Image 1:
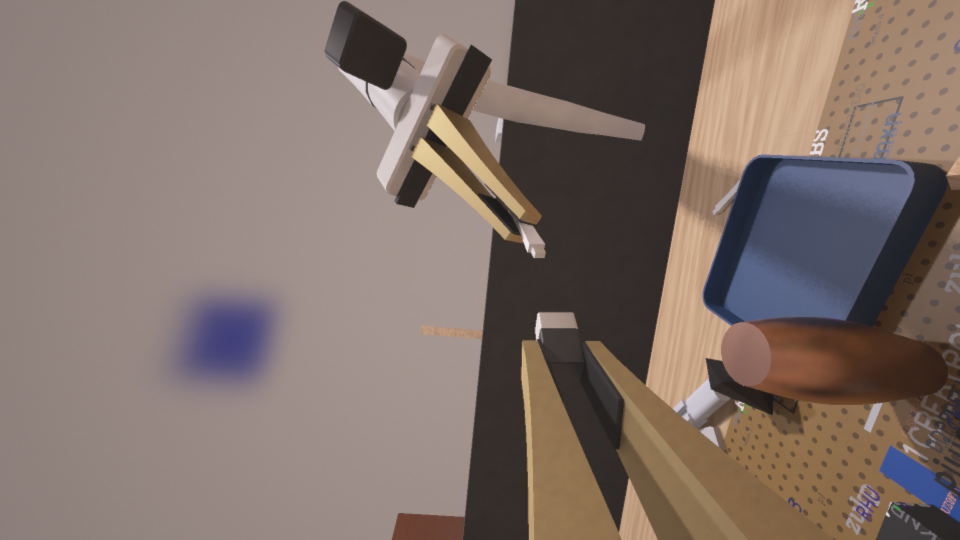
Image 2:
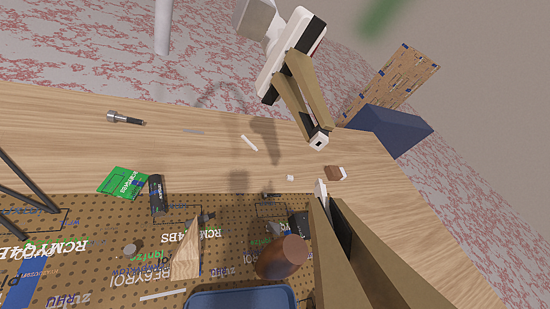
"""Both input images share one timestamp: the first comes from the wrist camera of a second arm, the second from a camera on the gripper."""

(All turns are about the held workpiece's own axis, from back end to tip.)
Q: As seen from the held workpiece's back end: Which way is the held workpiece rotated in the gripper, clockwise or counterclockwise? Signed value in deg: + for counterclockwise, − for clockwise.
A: -26

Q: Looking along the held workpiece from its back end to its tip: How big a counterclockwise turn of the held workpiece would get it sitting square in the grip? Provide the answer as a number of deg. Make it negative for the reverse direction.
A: +26

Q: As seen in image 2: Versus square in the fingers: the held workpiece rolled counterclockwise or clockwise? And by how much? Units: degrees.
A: clockwise, 26°
